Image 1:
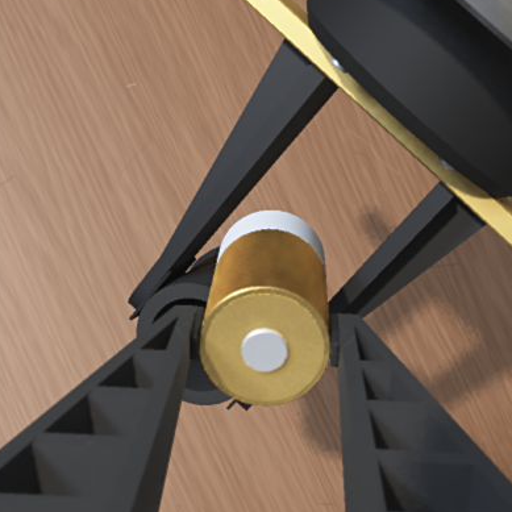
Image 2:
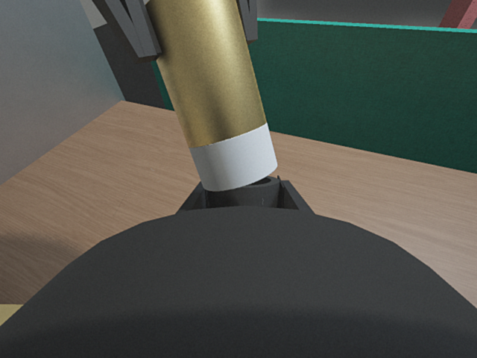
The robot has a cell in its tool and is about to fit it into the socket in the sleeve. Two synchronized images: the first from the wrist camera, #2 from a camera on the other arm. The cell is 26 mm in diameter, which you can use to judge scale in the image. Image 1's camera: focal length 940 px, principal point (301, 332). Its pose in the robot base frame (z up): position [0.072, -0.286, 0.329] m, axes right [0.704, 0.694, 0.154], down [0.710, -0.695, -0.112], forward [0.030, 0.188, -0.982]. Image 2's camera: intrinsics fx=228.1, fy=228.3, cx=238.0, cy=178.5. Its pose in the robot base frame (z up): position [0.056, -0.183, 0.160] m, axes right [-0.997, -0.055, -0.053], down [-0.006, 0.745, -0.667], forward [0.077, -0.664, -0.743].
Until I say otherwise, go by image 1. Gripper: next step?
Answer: Swing the cell's rear end 17° left and 4° up in the image, pivoting on its leading end. Move the cell 25.7 mm left and 28.7 mm down in the image. Then push it straight in.

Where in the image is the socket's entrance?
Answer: (195, 345)

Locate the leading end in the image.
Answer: (272, 260)

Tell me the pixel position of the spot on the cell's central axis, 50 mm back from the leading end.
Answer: (264, 348)

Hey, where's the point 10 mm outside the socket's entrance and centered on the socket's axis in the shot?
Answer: (179, 358)

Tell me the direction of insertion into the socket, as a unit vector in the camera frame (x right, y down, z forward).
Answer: [0.30, -0.33, 0.89]

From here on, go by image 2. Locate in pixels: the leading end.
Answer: (239, 174)

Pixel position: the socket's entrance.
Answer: (244, 179)

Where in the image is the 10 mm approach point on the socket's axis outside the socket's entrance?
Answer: (244, 160)

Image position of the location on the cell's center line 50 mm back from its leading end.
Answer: (187, 6)

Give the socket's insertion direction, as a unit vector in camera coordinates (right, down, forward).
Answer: [0.01, 0.98, 0.19]

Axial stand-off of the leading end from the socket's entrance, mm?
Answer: 9.3 mm

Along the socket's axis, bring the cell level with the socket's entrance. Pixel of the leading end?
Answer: (240, 201)

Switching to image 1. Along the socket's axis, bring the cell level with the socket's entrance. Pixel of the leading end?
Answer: (283, 251)

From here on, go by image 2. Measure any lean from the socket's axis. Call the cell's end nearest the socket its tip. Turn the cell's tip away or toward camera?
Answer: toward

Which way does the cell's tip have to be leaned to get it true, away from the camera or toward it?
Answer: Toward
